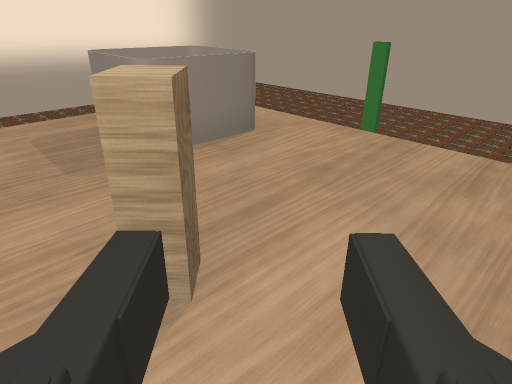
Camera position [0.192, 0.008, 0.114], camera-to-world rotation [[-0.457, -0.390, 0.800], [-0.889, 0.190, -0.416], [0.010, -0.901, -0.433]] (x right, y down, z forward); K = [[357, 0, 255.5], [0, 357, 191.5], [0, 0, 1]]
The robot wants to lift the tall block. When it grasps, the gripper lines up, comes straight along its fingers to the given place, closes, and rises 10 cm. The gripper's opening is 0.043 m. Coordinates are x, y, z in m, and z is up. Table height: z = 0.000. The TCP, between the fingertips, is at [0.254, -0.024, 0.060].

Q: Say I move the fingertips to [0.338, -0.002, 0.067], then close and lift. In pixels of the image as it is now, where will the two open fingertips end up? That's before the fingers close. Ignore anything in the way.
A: [55, 148] and [164, 149]

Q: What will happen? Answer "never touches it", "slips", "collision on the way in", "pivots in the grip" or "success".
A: collision on the way in

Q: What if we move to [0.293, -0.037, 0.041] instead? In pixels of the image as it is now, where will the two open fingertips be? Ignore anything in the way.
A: [179, 238] and [296, 240]

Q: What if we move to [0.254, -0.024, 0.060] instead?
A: [168, 265] and [346, 267]

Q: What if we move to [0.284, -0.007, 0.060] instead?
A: [81, 223] and [230, 225]

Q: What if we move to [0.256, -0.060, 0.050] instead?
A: [286, 255] and [429, 257]
